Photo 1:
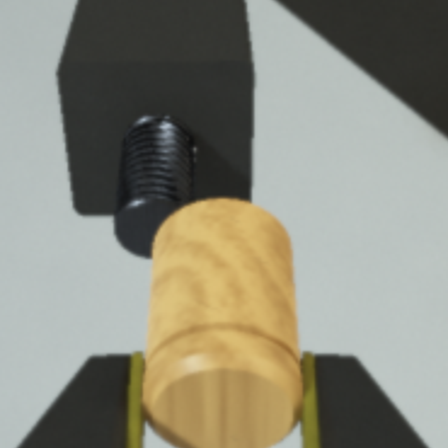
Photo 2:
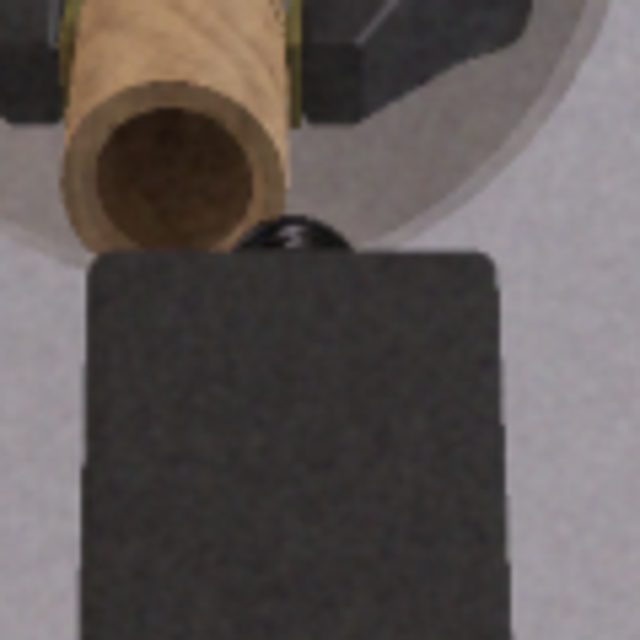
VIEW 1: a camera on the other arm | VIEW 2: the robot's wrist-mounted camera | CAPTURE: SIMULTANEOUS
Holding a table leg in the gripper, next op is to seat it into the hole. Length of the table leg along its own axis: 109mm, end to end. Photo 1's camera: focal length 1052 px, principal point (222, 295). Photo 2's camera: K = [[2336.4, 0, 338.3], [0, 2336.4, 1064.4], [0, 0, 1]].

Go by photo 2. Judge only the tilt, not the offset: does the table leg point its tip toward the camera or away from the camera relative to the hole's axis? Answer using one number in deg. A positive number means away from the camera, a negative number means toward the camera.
0

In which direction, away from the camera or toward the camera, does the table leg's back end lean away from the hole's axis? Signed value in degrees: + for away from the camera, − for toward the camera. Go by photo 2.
0

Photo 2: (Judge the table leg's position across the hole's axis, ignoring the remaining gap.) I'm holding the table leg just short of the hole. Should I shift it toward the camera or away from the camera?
I should shift it toward the camera.

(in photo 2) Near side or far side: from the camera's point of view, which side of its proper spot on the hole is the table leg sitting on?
Far side
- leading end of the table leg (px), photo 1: (153, 231)
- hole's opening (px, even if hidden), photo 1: (222, 253)
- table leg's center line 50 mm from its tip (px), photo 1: (167, 22)
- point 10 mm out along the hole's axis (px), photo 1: (222, 199)
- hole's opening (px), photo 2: (173, 189)
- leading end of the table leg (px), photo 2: (292, 277)
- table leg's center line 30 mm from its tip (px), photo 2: (294, 542)
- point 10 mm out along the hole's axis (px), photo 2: (168, 266)
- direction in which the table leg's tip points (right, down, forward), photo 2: [-0.02, -0.76, 0.65]
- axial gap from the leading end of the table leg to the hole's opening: 7.0 mm
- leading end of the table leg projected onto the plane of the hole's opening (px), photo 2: (292, 223)
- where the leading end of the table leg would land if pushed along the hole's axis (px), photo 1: (150, 270)

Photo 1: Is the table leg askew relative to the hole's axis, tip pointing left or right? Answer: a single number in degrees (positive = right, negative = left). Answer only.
0
